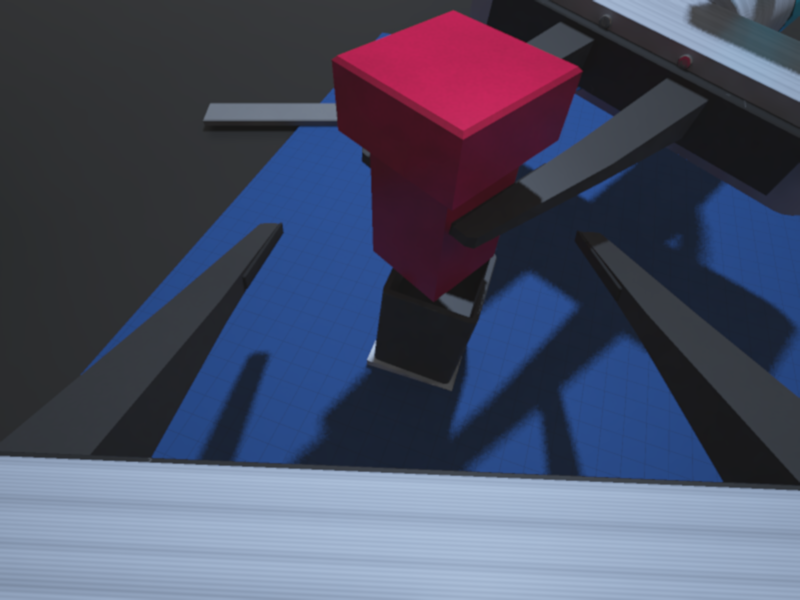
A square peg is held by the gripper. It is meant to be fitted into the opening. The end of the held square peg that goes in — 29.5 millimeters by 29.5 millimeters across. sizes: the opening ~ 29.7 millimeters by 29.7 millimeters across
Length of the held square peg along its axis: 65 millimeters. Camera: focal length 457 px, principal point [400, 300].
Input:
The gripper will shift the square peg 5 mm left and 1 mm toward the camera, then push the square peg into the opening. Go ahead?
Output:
No. That move goes the wrong way. Swing the square peg's tail end 5 degrees right, pivoting on its tip. Roll it 28 degrees counterclockwise, as seen from its tail end. Move the square peg 5 mm right and 1 mm toward the camera. Then push it straight in.
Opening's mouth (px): [442, 271]
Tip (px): [433, 253]
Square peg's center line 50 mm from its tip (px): [450, 121]
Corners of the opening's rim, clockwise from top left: [415, 230], [491, 256], [472, 318], [388, 289]
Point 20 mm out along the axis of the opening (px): [453, 233]
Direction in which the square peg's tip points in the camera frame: [-0.03, 0.60, 0.80]
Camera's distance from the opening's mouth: 16.3 cm
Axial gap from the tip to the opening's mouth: 7 mm
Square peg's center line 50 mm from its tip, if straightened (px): [466, 125]
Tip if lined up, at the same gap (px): [446, 259]
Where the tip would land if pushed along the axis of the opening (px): [430, 266]
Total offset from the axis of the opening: 5 mm
